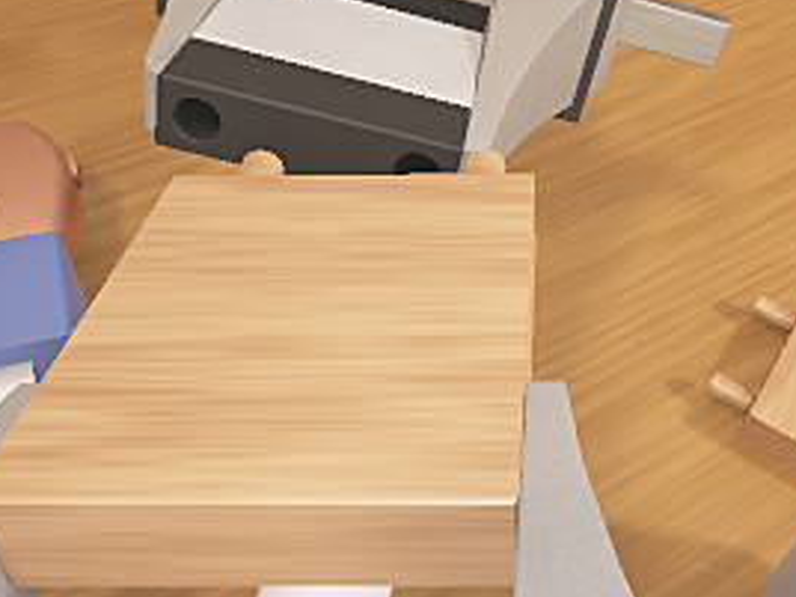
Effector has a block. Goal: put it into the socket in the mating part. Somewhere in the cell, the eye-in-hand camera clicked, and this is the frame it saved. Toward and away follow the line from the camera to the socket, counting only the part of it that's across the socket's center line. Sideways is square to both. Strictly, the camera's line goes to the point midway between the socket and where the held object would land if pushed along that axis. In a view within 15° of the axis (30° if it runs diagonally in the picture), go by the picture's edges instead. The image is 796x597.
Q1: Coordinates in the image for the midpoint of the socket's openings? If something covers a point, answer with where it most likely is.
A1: [308, 147]
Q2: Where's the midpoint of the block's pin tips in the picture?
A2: [374, 165]
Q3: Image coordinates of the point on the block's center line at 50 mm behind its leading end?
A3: [284, 451]
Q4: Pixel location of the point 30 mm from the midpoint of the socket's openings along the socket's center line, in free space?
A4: [243, 285]
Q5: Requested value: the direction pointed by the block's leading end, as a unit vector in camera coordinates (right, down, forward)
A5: [0.01, -0.59, 0.81]
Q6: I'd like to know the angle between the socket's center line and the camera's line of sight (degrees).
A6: 31 degrees
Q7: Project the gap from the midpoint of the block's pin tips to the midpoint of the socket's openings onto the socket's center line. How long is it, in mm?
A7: 2 mm
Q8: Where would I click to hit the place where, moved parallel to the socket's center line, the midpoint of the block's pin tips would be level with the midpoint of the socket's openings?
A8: [377, 158]
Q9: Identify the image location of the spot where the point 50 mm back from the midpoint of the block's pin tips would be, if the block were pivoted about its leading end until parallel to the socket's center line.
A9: [277, 451]
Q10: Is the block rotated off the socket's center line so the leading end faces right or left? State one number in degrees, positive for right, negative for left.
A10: -1
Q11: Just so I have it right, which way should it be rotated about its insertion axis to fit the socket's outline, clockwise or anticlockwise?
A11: Clockwise
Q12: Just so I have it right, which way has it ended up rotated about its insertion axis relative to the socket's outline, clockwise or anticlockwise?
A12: Anticlockwise
